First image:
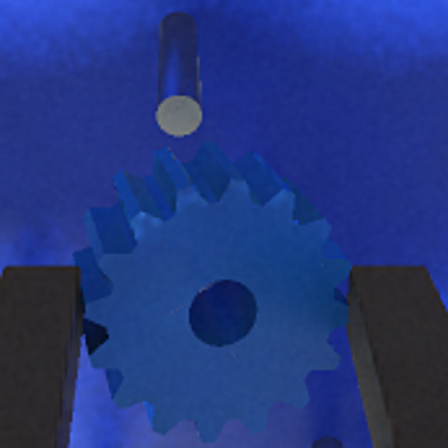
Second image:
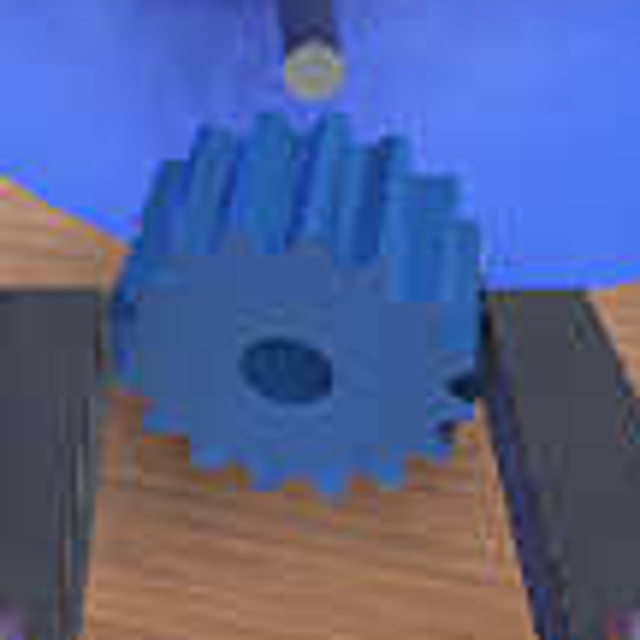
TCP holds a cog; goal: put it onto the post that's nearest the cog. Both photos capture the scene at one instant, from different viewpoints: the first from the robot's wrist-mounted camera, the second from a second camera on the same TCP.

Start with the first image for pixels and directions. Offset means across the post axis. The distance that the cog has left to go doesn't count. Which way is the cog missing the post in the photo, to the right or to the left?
It's missing it to the right.
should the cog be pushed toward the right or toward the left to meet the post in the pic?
toward the left
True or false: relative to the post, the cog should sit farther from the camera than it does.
False
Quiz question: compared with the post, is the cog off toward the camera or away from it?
Away from it
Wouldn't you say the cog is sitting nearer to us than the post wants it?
No
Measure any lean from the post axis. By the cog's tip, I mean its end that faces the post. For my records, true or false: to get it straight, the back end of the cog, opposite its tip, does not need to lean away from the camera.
False
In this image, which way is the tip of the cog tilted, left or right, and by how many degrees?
Left, 11 degrees
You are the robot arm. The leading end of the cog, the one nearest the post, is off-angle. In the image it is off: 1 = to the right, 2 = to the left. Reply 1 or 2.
2
